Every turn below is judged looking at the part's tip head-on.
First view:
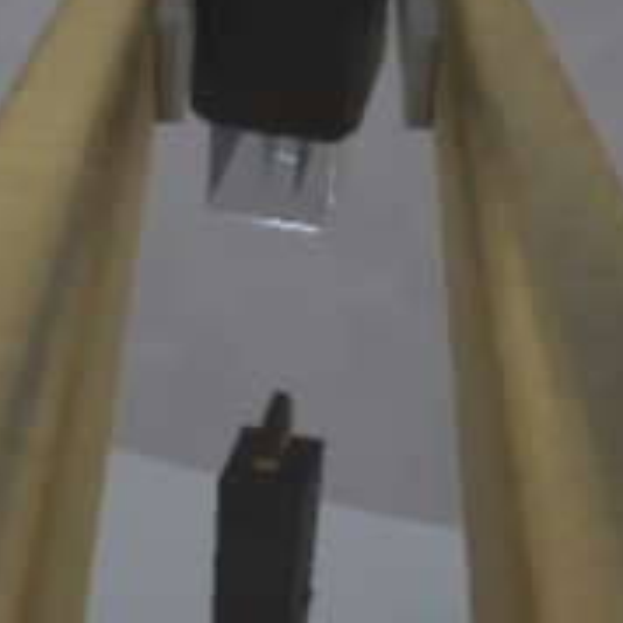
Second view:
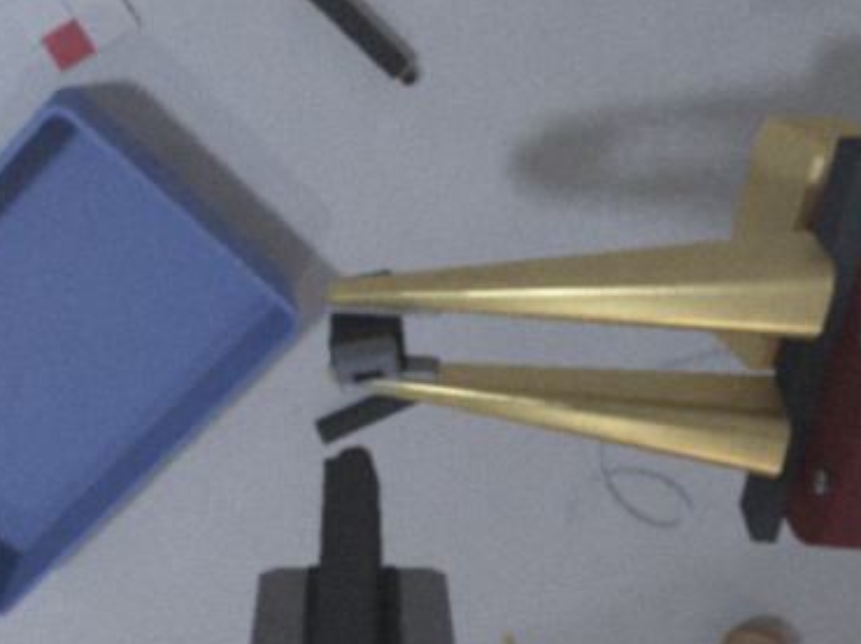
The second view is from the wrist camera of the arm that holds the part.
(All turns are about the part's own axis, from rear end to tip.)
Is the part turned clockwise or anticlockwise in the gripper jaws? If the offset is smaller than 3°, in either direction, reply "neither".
clockwise
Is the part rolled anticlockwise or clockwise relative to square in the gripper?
clockwise
